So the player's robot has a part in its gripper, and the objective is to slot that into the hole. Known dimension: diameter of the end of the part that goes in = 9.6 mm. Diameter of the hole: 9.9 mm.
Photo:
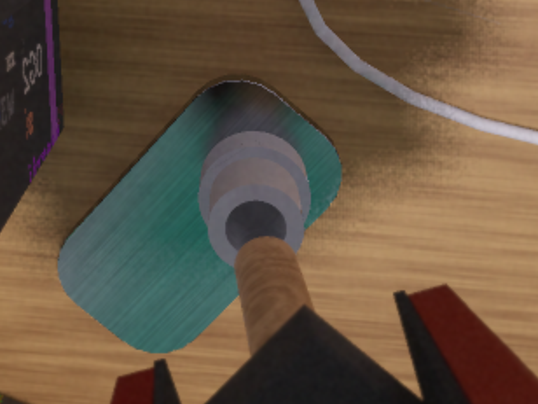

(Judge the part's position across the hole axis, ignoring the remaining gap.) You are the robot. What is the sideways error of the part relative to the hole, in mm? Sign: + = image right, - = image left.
+1.2 mm

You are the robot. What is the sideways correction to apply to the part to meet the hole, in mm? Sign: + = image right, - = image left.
-1.2 mm

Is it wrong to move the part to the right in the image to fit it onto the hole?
Yes

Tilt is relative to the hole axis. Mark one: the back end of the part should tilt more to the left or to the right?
left

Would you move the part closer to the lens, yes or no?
Yes

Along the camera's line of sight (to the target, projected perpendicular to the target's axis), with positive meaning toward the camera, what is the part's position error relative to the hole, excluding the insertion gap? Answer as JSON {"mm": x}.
{"mm": -2.2}
